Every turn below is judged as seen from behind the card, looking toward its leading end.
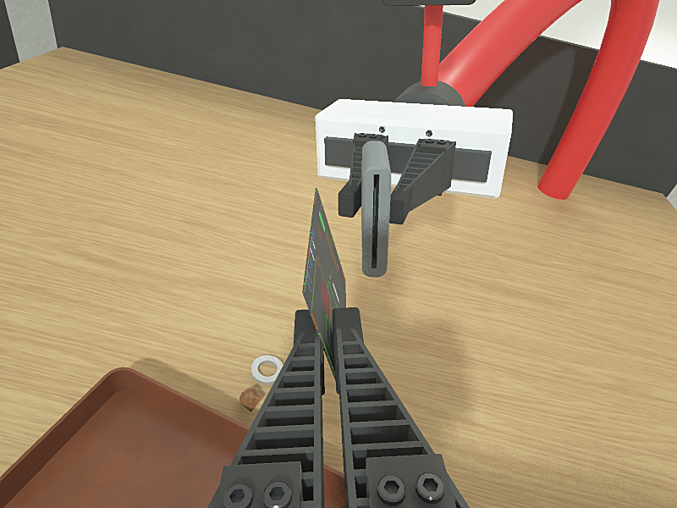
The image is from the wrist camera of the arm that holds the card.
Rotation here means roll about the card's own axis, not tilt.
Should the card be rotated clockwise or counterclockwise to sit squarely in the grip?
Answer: Clockwise
